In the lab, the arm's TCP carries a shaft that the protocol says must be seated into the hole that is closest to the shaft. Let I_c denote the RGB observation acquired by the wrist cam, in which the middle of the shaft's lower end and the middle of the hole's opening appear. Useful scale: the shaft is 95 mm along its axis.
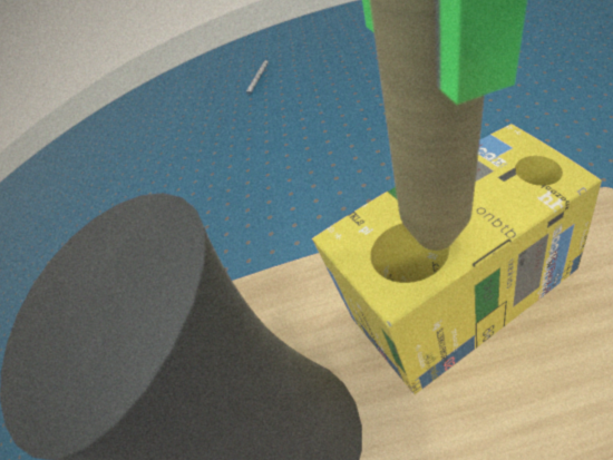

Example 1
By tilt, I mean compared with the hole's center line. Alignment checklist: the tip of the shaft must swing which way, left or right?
right

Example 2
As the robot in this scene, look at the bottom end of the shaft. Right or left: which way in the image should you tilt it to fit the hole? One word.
right

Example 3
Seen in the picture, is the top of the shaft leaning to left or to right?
right

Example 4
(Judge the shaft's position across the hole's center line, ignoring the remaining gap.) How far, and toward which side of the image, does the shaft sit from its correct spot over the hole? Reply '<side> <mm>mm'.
right 10mm

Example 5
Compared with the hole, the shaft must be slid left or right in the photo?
Left

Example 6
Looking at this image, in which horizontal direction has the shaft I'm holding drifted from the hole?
To the right.

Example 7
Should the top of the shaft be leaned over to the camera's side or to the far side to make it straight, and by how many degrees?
To the far side, 9.6 degrees.

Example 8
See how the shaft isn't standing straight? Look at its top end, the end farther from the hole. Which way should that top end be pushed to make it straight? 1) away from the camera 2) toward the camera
1

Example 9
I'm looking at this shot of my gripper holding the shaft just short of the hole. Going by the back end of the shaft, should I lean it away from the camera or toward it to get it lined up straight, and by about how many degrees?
Away from the camera, 9.6°

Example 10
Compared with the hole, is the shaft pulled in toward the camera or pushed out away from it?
Pushed out

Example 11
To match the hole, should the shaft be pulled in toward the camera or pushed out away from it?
Pulled in

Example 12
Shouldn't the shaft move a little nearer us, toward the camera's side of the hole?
Yes
